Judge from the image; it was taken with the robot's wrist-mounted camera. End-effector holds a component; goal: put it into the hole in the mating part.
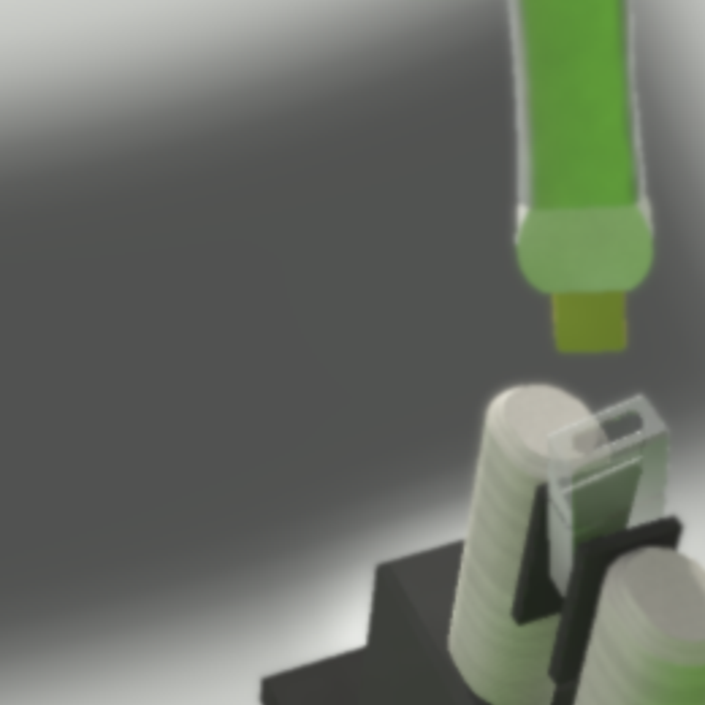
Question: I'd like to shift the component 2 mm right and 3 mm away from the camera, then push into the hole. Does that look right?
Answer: No. That move goes the wrong way. Swing the component's tail end 3° right and 5° toward the camera, pivoting on its tip. Turn it 27° counterclockwise, as seen from its tail end. Shift the component 2 mm right and 3 mm toward the camera. Then slide it straight in.
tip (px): [591, 347]
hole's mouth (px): [608, 432]
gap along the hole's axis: 8 mm
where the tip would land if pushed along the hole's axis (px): [590, 406]
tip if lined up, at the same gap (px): [610, 373]
